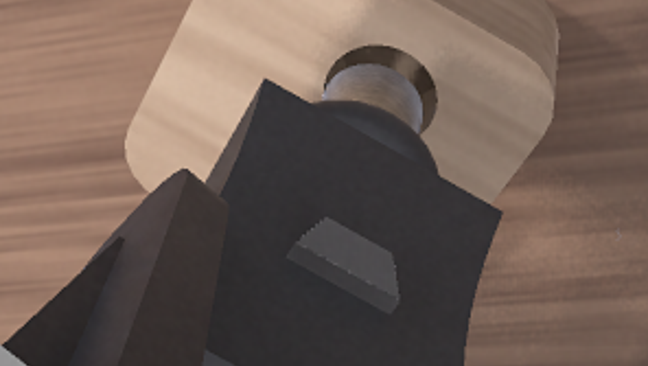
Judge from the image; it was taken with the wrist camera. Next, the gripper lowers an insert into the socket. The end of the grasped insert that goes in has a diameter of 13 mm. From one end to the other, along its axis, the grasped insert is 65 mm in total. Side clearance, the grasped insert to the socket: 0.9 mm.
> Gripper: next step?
It's lined up and straight, so guide it straight in.
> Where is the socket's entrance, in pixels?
(380, 97)
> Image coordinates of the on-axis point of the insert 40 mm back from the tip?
(306, 300)
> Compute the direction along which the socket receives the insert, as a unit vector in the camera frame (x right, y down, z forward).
[0.21, -0.50, 0.84]
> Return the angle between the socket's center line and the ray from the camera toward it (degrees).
29°
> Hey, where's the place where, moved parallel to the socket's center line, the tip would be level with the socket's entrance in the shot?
(376, 97)
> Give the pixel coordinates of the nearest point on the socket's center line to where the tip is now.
(376, 108)
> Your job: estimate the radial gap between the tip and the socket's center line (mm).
0 mm
